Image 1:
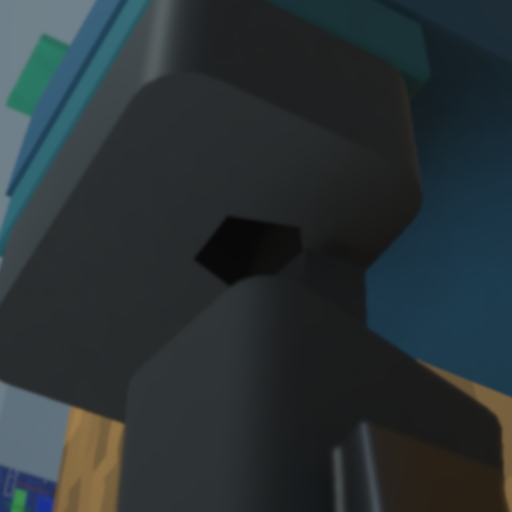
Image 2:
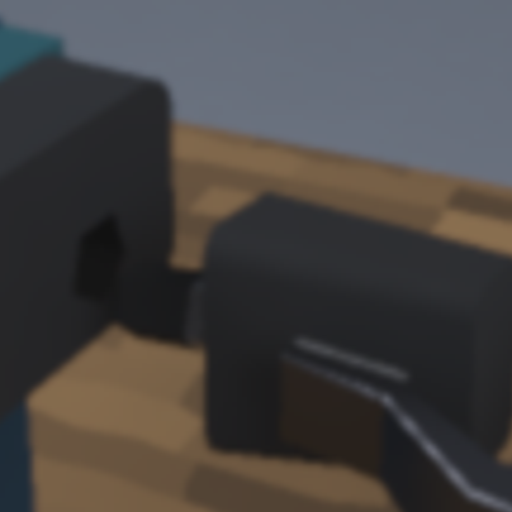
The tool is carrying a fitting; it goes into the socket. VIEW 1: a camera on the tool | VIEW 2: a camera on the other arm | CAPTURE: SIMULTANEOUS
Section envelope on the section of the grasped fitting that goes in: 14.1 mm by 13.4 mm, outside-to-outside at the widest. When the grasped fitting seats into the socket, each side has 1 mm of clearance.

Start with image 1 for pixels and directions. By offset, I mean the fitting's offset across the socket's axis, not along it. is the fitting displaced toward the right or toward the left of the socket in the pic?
toward the right

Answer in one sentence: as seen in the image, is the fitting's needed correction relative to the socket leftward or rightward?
Its needed correction is leftward.

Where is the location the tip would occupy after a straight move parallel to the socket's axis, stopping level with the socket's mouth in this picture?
[317, 262]

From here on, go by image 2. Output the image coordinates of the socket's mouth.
[98, 259]

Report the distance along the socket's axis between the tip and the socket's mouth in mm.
4.4 mm

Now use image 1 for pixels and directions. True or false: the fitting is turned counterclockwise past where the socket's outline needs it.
False

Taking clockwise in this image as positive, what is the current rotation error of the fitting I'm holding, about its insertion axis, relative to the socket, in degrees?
+9°

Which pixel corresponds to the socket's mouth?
[253, 255]

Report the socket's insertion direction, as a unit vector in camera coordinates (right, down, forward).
[0.01, -0.58, 0.82]

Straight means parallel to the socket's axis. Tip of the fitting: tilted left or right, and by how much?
Right by 2°

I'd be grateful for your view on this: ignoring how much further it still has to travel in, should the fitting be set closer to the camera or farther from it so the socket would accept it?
closer

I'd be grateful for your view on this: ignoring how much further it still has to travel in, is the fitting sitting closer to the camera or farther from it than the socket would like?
farther

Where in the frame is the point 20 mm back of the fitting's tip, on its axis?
[315, 403]

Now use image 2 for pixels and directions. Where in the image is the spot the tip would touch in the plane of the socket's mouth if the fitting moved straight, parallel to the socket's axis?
[112, 292]

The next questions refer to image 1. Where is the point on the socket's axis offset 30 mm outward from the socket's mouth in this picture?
[245, 449]

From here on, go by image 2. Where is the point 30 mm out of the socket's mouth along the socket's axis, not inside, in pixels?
[250, 306]

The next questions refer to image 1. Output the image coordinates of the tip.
[318, 286]

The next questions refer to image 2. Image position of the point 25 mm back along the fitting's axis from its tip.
[261, 323]

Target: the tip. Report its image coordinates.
[132, 299]

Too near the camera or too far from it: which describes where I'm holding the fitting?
Too far from it.

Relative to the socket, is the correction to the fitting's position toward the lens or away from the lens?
Toward the lens
